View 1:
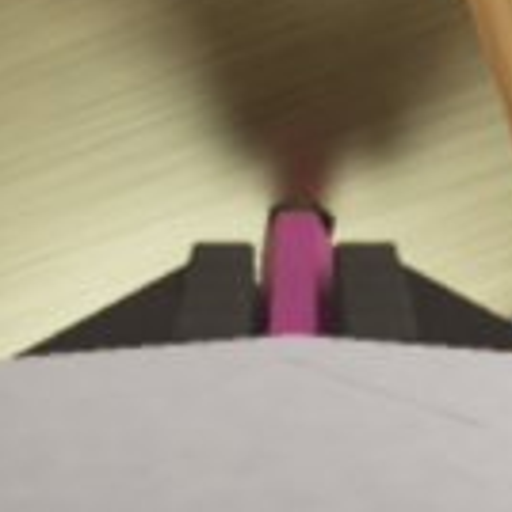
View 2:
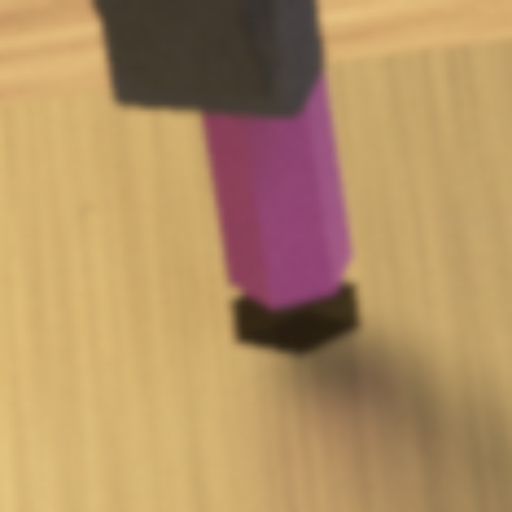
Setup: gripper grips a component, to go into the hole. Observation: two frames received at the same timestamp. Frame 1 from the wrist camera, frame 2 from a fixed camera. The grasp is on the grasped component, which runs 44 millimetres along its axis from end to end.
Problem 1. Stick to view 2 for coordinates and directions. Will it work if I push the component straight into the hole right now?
Not yet. Twist the component 20.1 degrees anticlockwise, as seen from its back end. Then guide it straight in.
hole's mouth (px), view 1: [299, 231]
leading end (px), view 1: [296, 240]
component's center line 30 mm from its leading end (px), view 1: [294, 327]
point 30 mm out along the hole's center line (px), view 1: [297, 313]
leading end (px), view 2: [291, 272]
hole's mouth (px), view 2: [296, 313]
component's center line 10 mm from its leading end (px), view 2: [270, 143]
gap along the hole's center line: 3.4 mm
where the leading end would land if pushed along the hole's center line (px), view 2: [298, 316]
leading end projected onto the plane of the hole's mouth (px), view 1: [296, 232]
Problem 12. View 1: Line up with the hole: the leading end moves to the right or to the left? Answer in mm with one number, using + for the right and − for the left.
0.3
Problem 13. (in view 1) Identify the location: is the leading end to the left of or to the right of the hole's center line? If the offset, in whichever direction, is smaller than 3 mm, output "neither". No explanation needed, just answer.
neither
